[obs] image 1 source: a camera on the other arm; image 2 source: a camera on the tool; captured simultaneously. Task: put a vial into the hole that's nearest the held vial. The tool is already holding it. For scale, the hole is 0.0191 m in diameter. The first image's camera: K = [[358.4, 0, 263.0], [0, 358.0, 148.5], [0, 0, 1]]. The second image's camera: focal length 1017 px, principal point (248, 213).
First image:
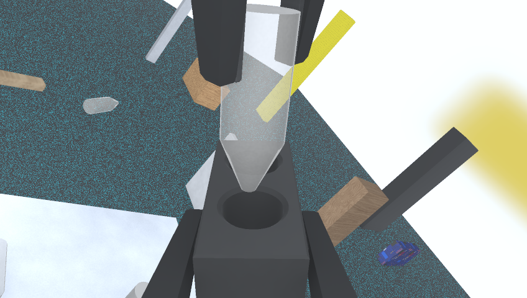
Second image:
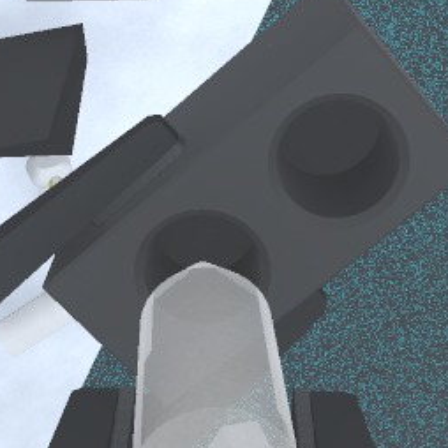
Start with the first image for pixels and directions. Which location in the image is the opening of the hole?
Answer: (252, 205)
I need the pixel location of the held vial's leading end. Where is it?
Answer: (248, 187)
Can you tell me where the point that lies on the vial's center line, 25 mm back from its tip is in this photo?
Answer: (254, 109)
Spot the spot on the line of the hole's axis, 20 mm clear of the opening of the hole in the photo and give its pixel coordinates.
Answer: (254, 147)
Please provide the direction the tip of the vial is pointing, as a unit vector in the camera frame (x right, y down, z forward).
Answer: [-0.08, 0.89, 0.46]
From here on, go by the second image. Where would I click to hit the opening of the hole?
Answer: (202, 273)
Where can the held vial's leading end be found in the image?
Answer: (202, 275)
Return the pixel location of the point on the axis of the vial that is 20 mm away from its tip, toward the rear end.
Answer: (207, 339)
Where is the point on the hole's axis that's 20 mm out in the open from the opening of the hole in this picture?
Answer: (199, 331)
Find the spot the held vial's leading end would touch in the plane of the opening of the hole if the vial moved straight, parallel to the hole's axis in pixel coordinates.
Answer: (203, 261)
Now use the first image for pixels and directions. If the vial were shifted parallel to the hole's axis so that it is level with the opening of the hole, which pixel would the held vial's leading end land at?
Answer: (248, 202)
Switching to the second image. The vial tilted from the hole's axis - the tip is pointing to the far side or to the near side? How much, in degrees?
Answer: 1° to the near side
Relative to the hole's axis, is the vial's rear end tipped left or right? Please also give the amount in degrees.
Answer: 3° right
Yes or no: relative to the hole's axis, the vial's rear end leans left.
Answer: no
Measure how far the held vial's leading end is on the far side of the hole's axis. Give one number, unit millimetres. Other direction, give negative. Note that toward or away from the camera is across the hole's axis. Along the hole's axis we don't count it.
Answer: -2.1
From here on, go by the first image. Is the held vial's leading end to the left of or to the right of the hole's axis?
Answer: left
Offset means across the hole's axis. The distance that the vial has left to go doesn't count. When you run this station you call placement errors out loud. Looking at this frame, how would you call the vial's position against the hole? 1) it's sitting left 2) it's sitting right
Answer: 1
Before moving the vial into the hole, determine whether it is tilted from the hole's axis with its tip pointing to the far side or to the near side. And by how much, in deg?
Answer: 1° to the near side
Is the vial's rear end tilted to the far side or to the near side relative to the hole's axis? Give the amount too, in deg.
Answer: 1° to the far side
